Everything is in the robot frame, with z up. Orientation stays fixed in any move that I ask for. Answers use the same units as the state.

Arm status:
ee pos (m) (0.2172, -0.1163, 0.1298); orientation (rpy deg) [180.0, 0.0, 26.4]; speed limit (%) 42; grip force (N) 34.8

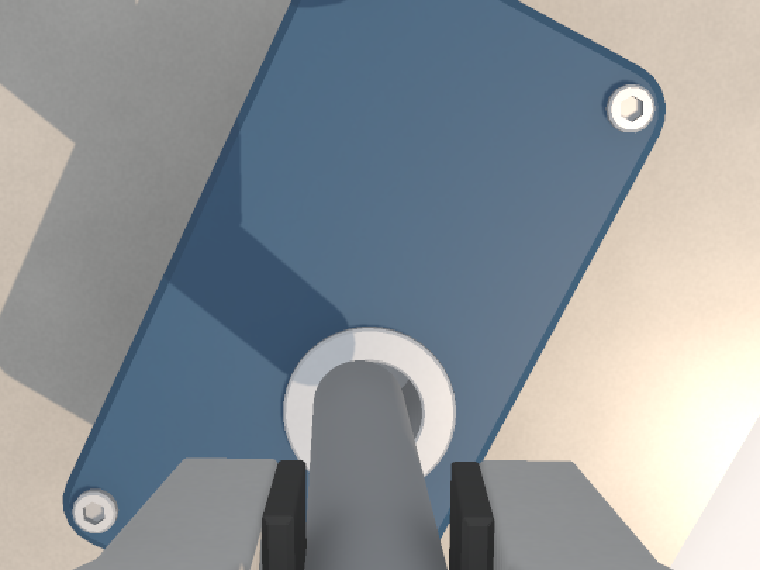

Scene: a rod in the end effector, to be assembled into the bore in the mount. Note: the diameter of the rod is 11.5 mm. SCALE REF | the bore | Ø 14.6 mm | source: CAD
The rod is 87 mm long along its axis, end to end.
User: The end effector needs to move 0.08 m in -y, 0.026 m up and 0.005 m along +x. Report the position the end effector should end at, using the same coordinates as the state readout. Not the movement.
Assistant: (0.2222, -0.1963, 0.1558)
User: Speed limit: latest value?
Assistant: 42%
